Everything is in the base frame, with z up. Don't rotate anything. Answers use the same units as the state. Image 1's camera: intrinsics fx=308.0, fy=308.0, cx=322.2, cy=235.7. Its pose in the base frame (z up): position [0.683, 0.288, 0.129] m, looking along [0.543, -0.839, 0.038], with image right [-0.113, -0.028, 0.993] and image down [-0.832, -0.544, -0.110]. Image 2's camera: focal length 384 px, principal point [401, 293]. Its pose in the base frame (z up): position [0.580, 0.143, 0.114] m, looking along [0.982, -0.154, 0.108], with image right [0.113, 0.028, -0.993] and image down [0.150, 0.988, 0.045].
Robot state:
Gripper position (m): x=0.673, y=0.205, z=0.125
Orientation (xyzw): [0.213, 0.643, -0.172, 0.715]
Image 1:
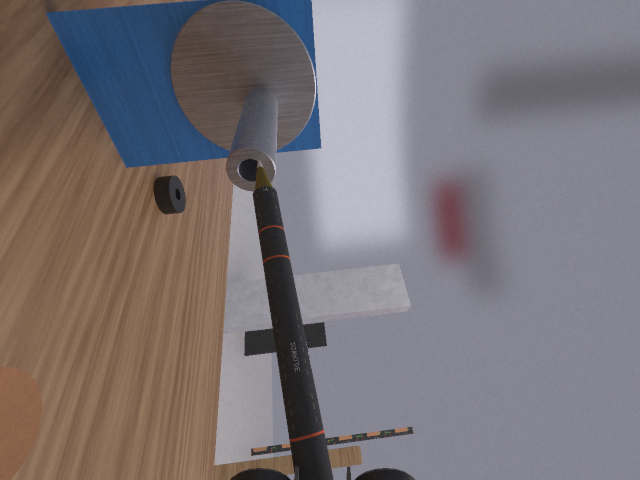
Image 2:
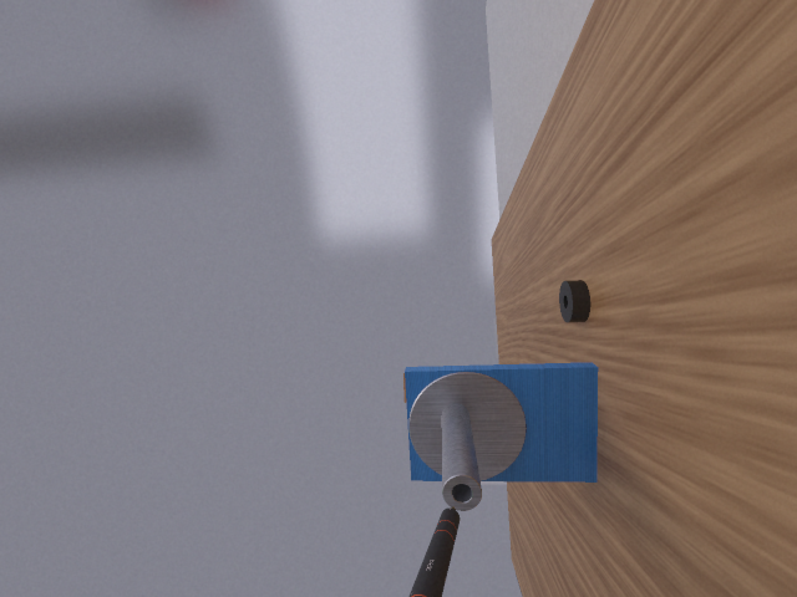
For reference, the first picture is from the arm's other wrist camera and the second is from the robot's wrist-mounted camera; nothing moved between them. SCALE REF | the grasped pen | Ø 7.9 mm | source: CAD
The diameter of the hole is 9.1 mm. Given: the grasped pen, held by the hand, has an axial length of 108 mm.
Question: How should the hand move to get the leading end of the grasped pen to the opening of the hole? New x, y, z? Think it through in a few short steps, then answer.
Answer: Now at x=0.673, y=0.205, z=0.125
Move by x=0.001, y=-0.005, z=-0.004
x: 0.673 + 0.001 = 0.674
y: 0.205 - 0.005 = 0.200
z: 0.125 - 0.004 = 0.121
Answer: x=0.674, y=0.200, z=0.121

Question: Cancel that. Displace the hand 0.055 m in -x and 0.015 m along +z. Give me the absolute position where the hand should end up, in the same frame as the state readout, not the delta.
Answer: x=0.618, y=0.205, z=0.140
